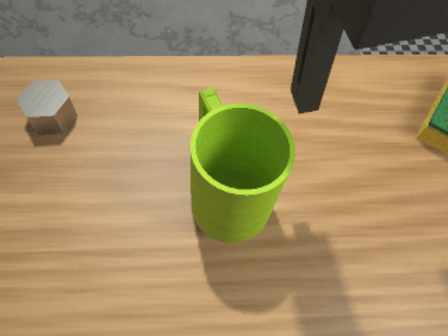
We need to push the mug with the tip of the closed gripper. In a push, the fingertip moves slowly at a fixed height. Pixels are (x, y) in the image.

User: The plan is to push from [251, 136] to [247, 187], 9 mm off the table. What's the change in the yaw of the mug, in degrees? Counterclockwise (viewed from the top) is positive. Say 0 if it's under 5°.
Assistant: -19
